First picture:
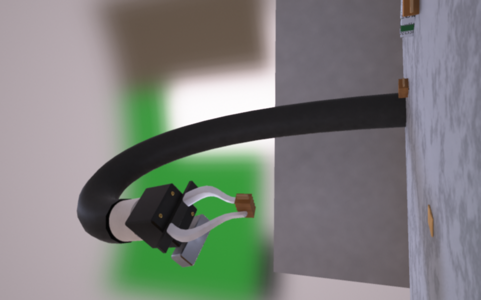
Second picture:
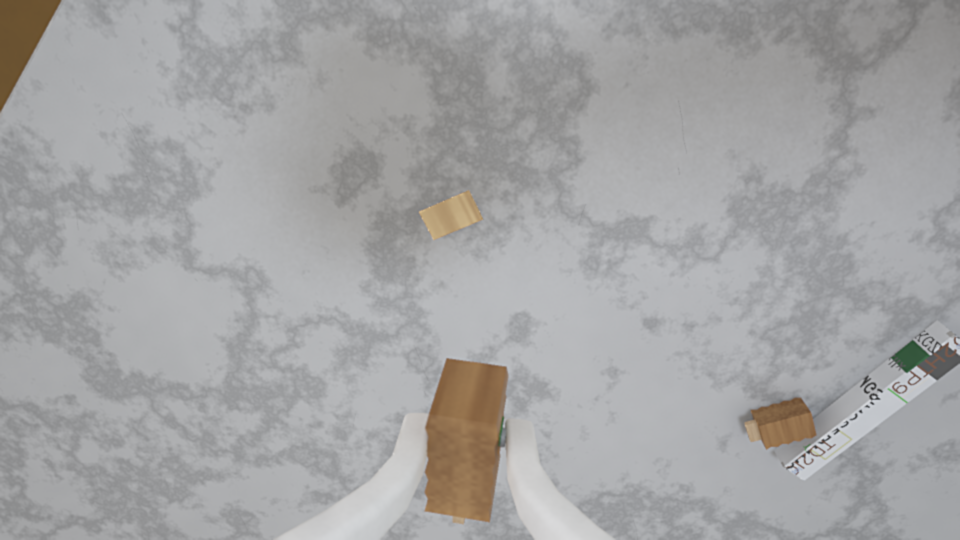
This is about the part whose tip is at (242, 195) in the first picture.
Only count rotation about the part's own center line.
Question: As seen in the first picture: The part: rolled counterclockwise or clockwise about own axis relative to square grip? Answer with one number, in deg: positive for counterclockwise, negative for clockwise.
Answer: 6.9

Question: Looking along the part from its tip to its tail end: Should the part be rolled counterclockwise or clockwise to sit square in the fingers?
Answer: clockwise

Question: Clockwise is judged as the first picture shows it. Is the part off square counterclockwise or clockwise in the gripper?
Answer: counterclockwise

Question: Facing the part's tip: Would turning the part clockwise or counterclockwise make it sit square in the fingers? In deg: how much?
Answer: clockwise, 6.9°
